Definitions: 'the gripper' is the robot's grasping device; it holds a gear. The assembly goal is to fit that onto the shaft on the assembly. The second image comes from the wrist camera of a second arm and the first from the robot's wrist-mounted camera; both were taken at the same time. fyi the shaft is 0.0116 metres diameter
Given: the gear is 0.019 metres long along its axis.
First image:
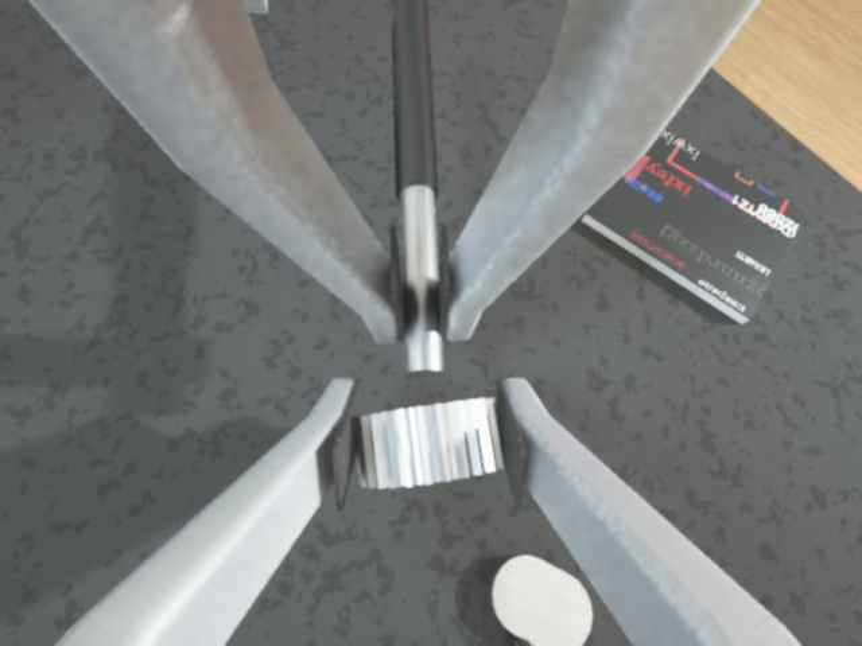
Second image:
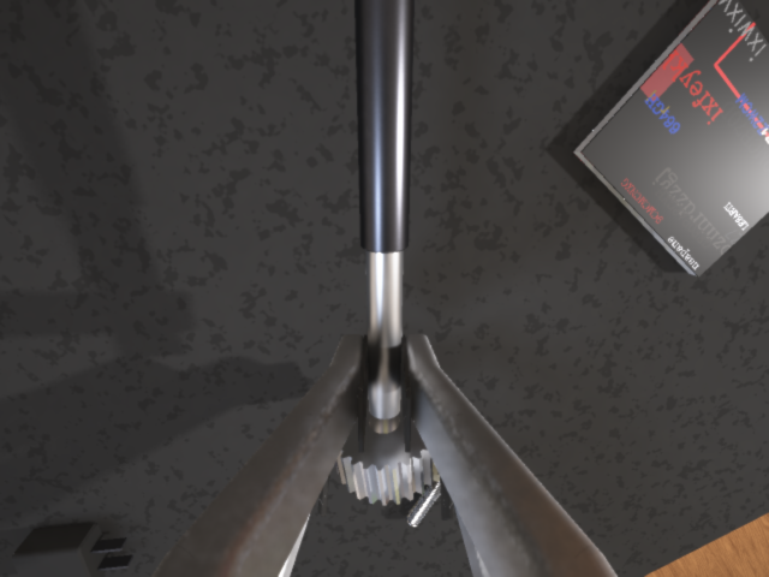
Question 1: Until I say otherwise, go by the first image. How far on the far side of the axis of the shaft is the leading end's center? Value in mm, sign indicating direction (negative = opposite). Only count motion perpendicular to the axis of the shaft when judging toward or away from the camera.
4
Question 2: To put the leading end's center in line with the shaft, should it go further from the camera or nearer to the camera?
Nearer
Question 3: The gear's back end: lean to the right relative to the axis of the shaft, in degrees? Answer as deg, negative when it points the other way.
5
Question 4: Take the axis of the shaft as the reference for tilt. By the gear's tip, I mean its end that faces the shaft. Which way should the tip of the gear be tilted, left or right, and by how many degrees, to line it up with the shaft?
Right, 5 degrees
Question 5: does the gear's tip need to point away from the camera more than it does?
yes
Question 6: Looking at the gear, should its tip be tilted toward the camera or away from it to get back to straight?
away
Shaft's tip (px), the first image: (424, 373)
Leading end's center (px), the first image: (425, 408)
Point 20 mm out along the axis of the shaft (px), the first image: (427, 441)
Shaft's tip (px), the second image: (384, 408)
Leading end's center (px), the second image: (384, 421)
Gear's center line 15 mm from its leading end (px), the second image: (388, 448)
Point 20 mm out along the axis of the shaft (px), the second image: (384, 449)
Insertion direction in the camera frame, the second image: [0.00, -0.92, -0.40]
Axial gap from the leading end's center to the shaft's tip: 10 mm
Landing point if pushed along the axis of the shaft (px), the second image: (384, 400)
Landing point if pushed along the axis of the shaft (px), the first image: (424, 376)
